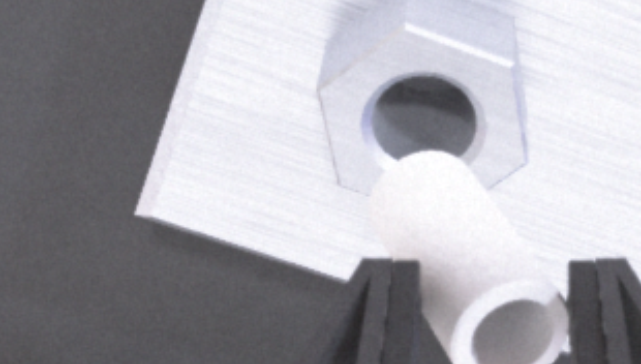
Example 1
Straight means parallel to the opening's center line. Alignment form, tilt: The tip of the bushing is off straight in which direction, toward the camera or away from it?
The tip is off straight by 2° away from the camera.
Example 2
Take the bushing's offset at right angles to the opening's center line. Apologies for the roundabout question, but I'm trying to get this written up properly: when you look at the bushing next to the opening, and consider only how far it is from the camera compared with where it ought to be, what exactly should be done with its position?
Move it farther from the camera
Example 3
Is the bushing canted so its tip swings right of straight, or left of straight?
Left
